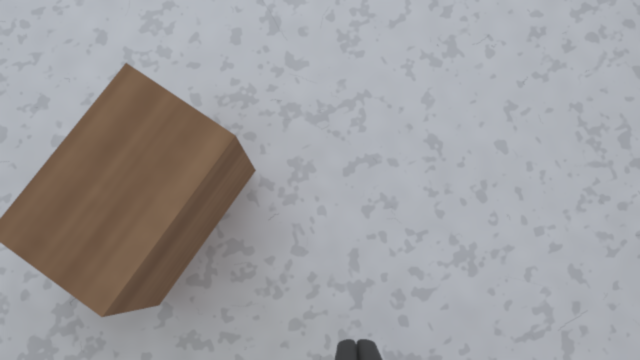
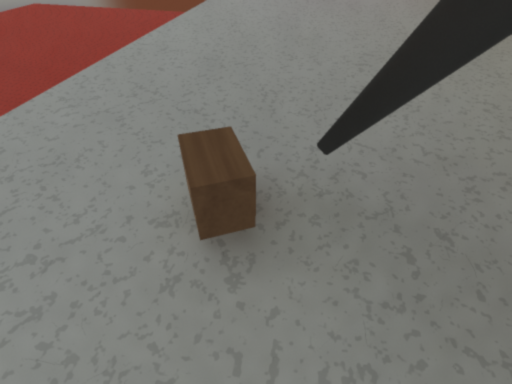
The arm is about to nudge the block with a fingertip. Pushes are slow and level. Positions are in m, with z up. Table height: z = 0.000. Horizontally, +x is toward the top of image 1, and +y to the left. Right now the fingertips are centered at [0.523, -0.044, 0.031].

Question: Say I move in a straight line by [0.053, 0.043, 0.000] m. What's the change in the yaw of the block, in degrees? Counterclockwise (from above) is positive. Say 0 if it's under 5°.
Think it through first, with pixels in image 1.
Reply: The push goes from [355, 352] to [194, 146].
In image 1, it goes mostly up.
The center of mass is at [144, 196]. Projected to the push's height, it's at [130, 190].
The push's line passes right of the center of mass.
Pushing up, right of the center of mass, turns it counterclockwise.
Answer: 24

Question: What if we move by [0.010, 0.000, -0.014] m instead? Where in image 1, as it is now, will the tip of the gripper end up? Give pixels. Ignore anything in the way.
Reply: [351, 306]

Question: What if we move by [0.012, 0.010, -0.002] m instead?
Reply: [316, 304]

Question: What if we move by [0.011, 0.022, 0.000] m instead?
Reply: [270, 308]

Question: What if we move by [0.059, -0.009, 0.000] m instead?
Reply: [384, 127]
